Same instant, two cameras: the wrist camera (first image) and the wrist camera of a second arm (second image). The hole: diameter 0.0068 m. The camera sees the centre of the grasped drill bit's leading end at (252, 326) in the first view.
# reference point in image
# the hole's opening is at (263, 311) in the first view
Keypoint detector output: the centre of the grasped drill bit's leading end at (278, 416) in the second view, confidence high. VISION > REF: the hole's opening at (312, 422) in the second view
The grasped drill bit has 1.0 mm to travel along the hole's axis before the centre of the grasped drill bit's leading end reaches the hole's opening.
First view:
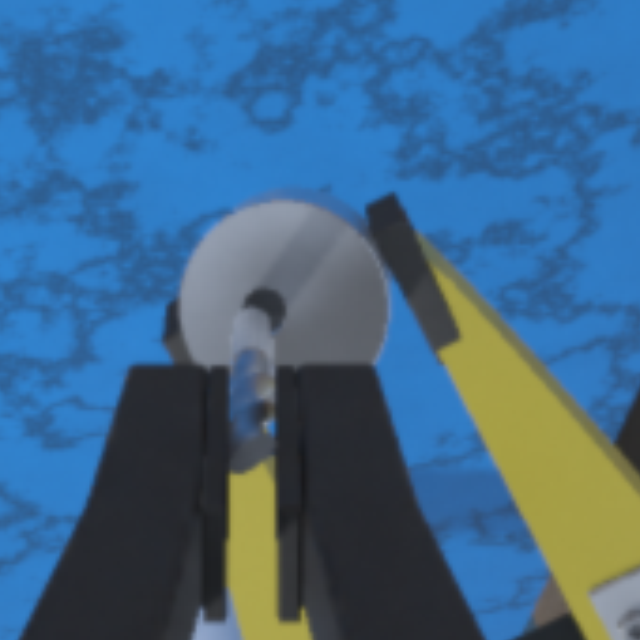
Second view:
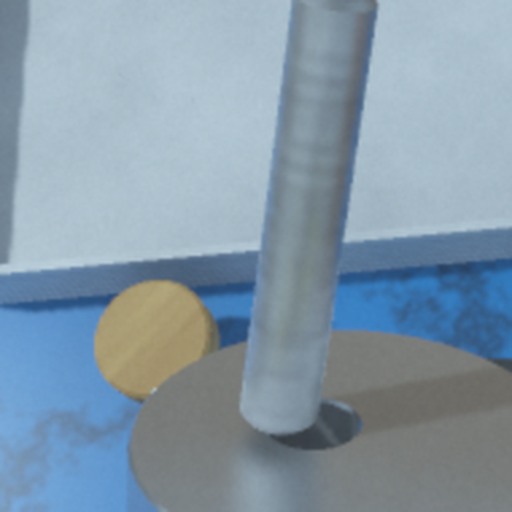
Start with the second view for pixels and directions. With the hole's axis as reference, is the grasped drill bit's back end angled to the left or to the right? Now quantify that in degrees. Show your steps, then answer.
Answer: Leading end at (278, 416)
30 mm back along its center line: (332, 25)
If it were straight, that would be at (293, 15)
The difference has a component of 39.3 px to the right
At about 15.1 px/mm, that's 39.3 / 15.1 = 2.6 mm
Its back end leans asin(2.6 / 30) = 5° that way, so its leading end points to the left
Answer: right, 5°
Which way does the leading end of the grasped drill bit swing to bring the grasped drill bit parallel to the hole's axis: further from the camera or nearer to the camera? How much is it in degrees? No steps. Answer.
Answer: nearer, 3°
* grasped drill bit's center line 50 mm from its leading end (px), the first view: (252, 402)
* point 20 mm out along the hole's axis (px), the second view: (324, 167)
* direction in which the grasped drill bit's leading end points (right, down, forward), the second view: [-0.15, 0.94, 0.30]
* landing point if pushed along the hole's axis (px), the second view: (277, 428)
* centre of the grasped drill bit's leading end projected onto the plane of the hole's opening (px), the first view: (252, 324)
